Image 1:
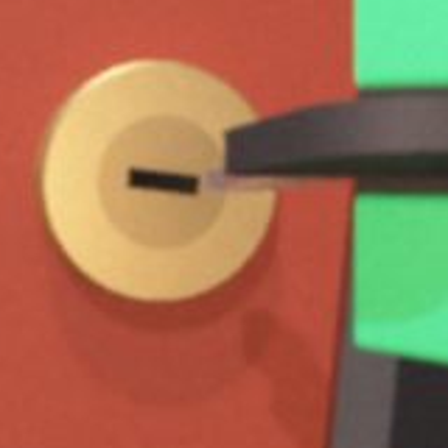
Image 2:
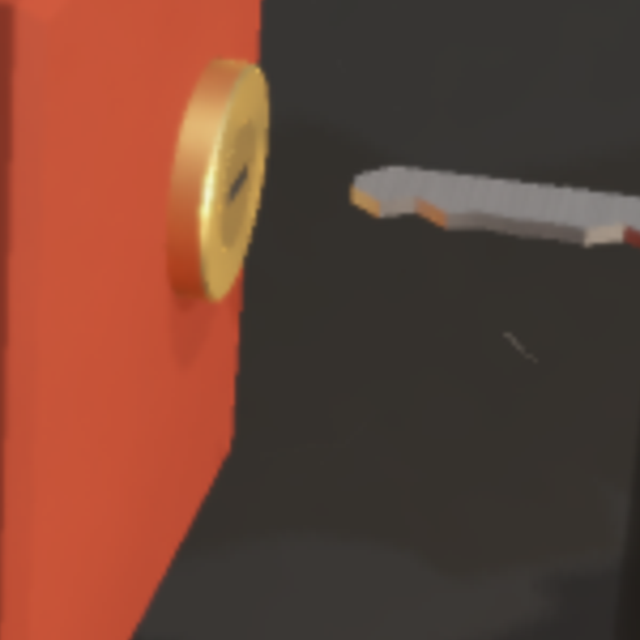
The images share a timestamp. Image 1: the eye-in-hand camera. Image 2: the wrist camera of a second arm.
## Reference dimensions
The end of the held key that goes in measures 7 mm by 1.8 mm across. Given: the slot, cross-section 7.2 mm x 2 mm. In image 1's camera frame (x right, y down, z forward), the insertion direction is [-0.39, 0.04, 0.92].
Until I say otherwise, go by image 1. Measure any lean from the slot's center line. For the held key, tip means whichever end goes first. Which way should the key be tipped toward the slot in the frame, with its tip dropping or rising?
rising

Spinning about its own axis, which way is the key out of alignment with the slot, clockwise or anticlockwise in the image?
It's out anticlockwise.

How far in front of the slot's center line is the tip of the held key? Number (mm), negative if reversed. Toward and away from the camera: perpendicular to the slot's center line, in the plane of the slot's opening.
-2.9

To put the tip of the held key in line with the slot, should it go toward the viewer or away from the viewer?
Toward
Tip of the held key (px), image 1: [228, 182]
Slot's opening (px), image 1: [163, 181]
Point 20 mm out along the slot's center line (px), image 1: [229, 178]
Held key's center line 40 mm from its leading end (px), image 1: [425, 148]
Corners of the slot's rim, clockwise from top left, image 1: [128, 166], [200, 175], [198, 196], [126, 187]
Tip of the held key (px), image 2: [355, 188]
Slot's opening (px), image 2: [238, 183]
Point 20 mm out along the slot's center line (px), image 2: [442, 218]
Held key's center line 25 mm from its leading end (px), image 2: [617, 223]
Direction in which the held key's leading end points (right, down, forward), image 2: [-0.94, -0.12, 0.32]
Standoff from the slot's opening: 10.9 mm
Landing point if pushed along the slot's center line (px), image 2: [245, 170]
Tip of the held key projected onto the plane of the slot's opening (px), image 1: [193, 183]
